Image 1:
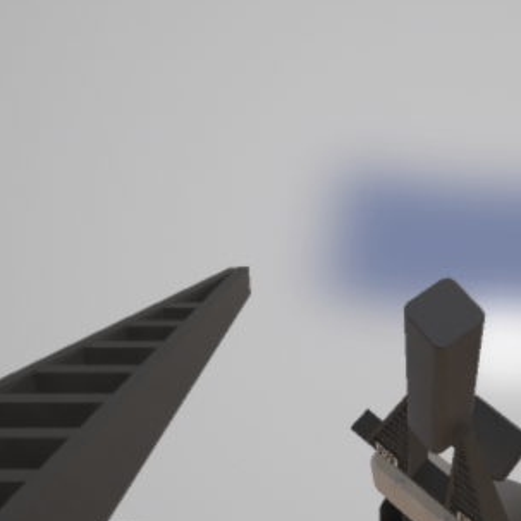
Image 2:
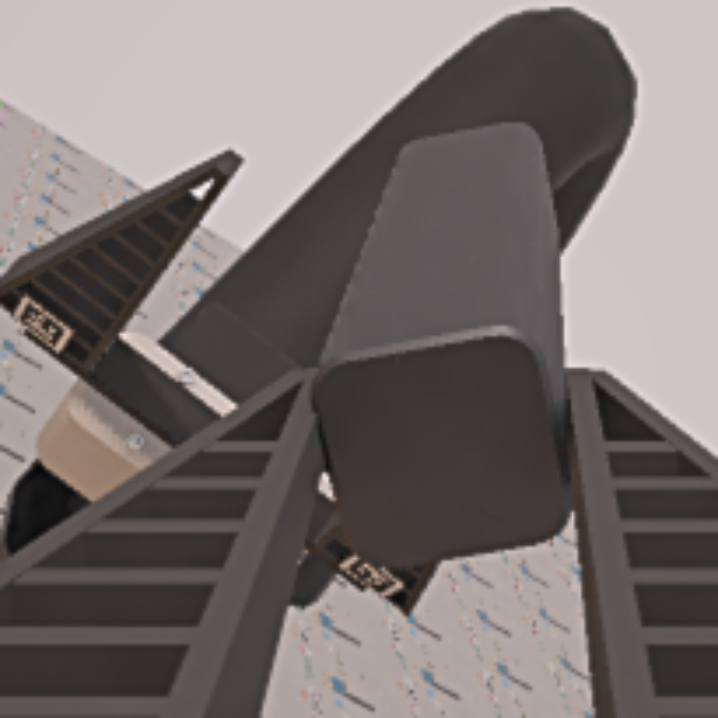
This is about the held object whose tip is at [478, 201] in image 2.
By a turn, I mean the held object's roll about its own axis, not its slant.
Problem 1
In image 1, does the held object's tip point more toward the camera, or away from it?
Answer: Toward
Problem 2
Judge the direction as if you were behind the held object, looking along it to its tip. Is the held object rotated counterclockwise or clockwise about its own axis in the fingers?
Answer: Counterclockwise
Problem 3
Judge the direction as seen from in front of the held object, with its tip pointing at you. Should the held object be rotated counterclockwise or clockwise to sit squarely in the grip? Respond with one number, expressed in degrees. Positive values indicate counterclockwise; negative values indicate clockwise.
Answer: +11
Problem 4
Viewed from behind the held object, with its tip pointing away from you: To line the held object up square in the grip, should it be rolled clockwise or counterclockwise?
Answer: Clockwise
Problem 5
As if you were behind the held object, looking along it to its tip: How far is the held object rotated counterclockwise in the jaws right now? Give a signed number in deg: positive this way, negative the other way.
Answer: +11
